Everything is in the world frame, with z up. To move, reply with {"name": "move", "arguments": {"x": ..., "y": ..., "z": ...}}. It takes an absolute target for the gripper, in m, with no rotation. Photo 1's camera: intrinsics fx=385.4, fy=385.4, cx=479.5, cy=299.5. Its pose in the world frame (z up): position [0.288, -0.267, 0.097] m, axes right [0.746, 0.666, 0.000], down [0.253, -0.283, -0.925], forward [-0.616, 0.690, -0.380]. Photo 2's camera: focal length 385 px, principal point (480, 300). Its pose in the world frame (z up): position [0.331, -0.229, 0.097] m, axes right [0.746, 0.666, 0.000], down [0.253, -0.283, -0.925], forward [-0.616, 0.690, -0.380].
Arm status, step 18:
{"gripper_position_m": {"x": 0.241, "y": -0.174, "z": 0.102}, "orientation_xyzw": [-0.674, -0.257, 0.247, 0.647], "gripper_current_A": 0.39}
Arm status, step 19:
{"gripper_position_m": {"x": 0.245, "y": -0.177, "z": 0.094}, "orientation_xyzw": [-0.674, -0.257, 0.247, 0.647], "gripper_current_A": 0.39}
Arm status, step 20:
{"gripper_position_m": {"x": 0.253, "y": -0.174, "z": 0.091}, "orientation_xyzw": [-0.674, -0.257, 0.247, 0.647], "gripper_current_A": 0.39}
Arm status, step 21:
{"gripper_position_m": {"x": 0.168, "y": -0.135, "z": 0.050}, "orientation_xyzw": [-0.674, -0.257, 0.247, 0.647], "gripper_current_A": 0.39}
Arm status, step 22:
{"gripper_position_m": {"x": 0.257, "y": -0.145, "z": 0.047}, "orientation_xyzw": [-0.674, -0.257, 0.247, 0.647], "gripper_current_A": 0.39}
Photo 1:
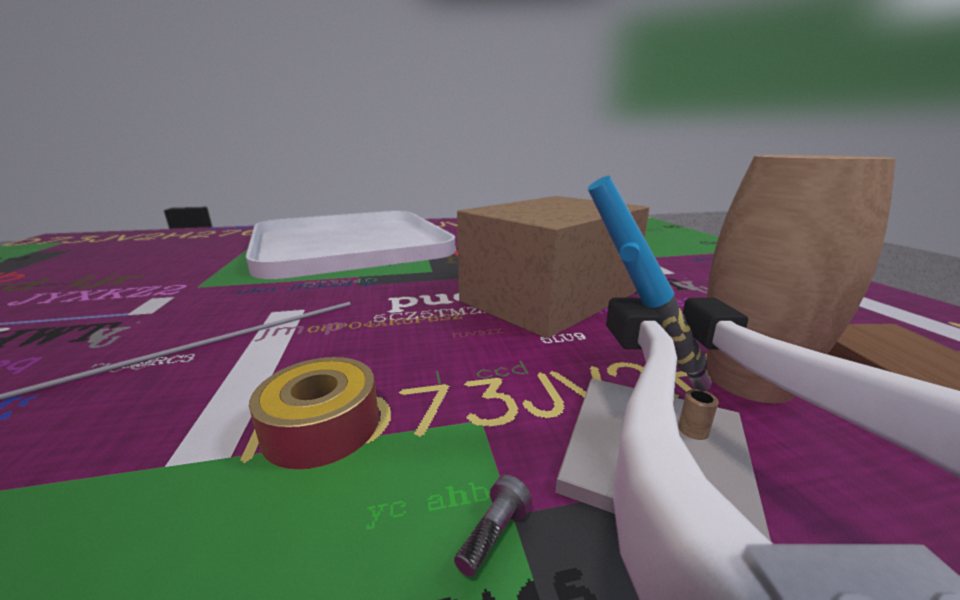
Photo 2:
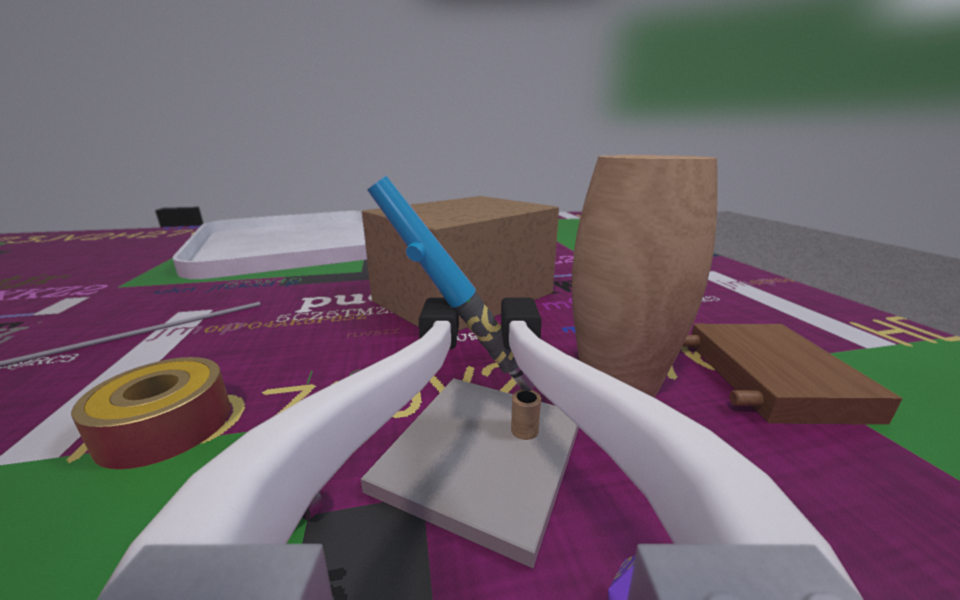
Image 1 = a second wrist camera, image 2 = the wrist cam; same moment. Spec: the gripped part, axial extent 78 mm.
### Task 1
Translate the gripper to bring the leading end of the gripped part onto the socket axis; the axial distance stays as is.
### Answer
{"name": "move", "arguments": {"x": 0.258, "y": -0.148, "z": 0.047}}
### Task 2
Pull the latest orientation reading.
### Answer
[-0.674, -0.257, 0.247, 0.647]
